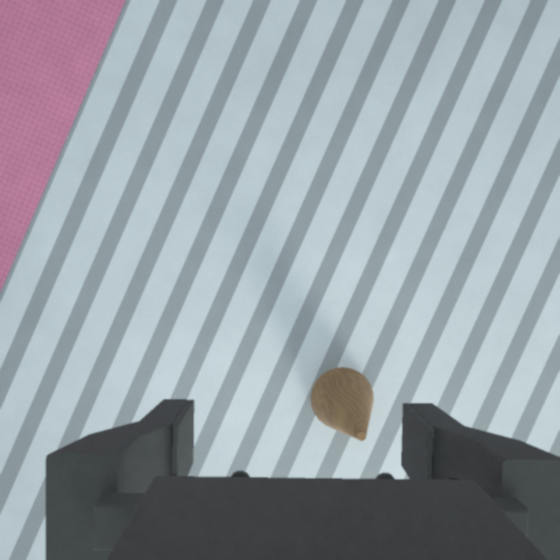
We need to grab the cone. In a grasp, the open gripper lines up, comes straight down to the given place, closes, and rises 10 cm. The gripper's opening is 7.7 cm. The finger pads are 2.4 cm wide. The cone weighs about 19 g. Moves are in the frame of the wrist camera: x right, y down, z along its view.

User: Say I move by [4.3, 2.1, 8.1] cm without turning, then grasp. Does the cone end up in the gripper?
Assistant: Yes
